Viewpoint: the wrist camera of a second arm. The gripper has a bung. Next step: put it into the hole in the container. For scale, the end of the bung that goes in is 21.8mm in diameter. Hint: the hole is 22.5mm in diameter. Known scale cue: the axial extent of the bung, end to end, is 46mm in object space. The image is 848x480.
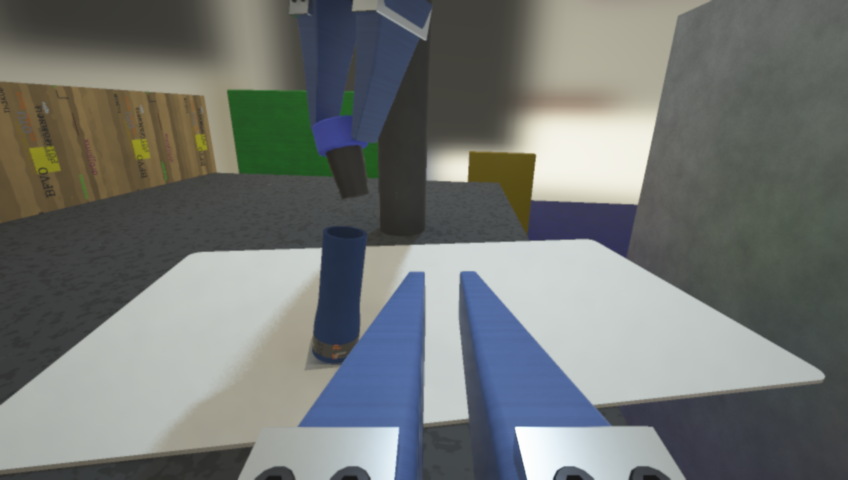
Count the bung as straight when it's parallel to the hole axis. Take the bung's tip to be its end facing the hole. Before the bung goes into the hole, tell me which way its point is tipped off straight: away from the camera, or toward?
Toward
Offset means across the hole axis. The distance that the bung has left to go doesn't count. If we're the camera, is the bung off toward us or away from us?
away from us
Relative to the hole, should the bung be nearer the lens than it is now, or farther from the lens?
Nearer
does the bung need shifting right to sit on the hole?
no
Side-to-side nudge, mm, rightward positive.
-4.1 mm
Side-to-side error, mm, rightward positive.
4.1 mm
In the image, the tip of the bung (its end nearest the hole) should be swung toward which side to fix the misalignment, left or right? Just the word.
left
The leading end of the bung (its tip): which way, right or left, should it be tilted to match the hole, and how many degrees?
Left, 19.1°
